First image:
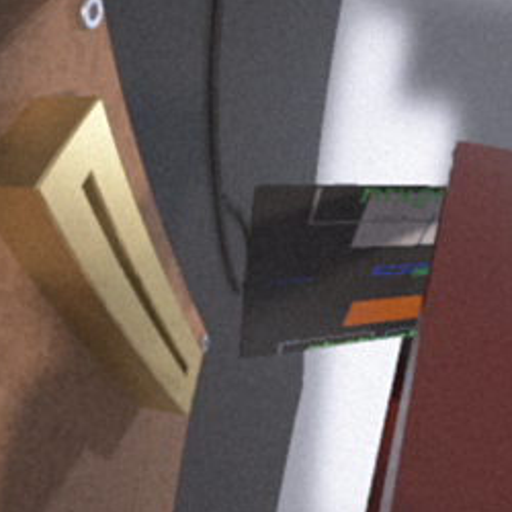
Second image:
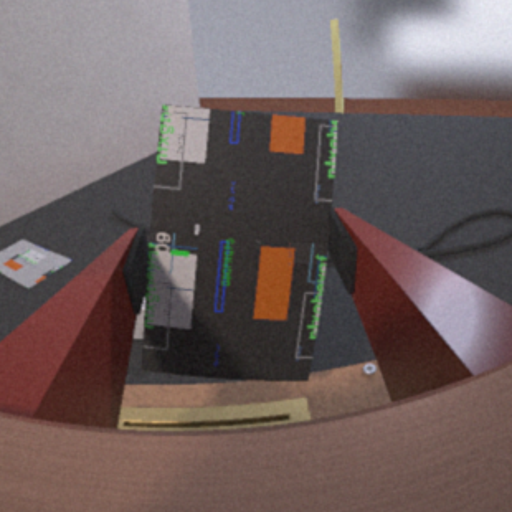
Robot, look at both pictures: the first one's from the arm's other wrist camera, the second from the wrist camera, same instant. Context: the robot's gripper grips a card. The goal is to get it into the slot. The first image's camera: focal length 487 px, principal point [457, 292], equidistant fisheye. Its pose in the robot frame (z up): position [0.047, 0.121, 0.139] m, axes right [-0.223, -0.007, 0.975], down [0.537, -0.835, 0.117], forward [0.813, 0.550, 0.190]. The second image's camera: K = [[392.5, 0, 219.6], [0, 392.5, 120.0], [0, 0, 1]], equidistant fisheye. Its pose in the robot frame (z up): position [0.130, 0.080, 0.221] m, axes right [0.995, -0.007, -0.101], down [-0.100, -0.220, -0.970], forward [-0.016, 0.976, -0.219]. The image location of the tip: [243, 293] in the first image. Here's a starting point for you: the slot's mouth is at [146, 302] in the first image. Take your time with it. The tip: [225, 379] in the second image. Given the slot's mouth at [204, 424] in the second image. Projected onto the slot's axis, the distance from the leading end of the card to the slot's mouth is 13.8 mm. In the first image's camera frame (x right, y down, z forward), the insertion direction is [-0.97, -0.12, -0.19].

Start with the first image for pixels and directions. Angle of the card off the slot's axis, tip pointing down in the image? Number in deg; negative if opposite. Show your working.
Tip at [243, 293]
30 mm back along its center line: [393, 280]
If it were straight, that would be at [407, 312]
The difference has a component of 33.5 px up in the image
At about 5.25 px/mm, that's 33.5 / 5.25 = 6.4 mm
Its back end leans asin(6.4 / 30) = 12° that way, so its tip points down in the image
So: 12

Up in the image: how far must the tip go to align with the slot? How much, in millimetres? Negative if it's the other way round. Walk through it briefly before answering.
Tip at [243, 293], slot at [146, 302]
Gap along the axis ≈ 13.8 mm
Pushed straight in, it lands at [174, 284]
Its miss has a component of 21.2 px up in the image
Scale that way ≈ 5.82 px/mm
Offset = 21.2 / 5.82 = 3.6 mm
So: -3.6

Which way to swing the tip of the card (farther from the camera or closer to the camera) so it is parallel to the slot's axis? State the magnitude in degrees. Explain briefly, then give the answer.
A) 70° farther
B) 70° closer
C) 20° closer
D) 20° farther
If it were straight, the card would be seen about 76° from end-on
It's seen about 96° from end-on
Its back end leans 96 - 76 = 20° farther from the camera, so its tip points closer to the camera
So: D

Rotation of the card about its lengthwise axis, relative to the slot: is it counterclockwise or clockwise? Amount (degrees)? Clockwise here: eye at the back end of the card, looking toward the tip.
0°

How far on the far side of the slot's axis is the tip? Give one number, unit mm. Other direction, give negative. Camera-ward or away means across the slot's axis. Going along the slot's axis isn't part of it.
11.6

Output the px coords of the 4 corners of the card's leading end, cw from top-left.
[254, 192], [254, 196], [240, 356], [239, 352]

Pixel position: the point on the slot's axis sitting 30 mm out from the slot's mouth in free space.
[323, 325]

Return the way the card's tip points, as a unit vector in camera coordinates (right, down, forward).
[-0.85, 0.09, -0.52]

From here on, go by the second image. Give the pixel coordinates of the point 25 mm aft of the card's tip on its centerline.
[233, 310]

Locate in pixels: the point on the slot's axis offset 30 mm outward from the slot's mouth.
[191, 369]

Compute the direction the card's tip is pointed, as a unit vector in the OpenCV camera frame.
[-0.09, 0.99, -0.14]

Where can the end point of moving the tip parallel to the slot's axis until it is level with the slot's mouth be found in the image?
[229, 402]

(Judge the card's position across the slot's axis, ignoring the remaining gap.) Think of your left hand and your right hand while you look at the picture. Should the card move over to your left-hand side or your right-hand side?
It should move over to the left-hand side.

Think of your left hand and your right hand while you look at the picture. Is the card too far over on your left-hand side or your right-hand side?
It's too far over on the right-hand side.
